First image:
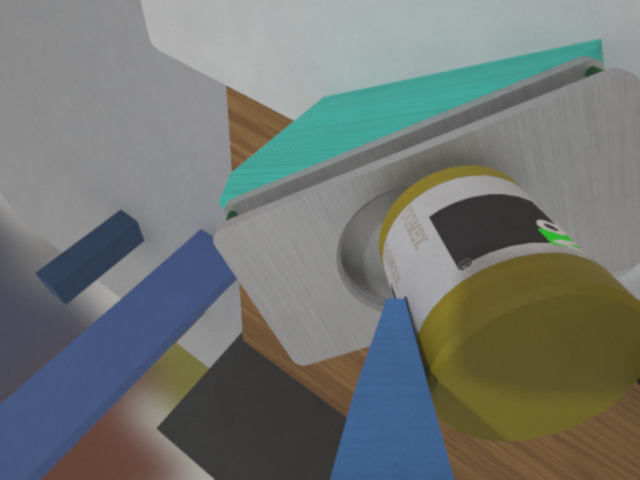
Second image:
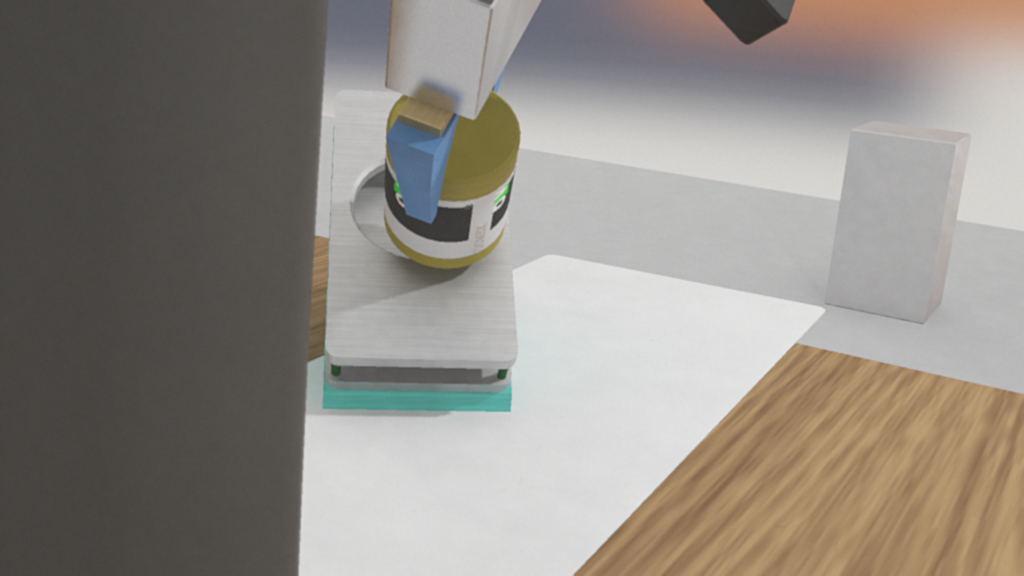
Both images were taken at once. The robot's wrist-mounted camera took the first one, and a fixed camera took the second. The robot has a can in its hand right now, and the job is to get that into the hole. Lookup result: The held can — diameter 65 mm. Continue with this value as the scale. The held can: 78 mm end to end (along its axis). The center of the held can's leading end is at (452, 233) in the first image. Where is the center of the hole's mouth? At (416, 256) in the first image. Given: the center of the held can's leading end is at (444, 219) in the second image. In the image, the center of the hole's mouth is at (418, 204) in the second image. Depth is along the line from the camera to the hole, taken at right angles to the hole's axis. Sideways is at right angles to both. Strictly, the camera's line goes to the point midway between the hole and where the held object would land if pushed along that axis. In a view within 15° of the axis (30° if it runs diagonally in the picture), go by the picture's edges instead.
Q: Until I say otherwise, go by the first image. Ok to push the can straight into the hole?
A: No. Swing the can's back end 4° left, pivoting on its leading end. Move the can 18.4 mm left and 12.4 mm away from the camera. Then slide it straight in.
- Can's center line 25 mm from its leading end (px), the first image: (473, 268)
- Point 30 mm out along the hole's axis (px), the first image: (429, 297)
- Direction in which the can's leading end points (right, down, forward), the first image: [-0.08, -0.54, 0.84]
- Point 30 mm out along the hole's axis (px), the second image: (423, 168)
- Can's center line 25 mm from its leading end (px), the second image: (447, 191)
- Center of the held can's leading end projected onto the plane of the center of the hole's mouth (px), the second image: (442, 231)
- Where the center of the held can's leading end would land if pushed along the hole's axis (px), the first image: (446, 221)
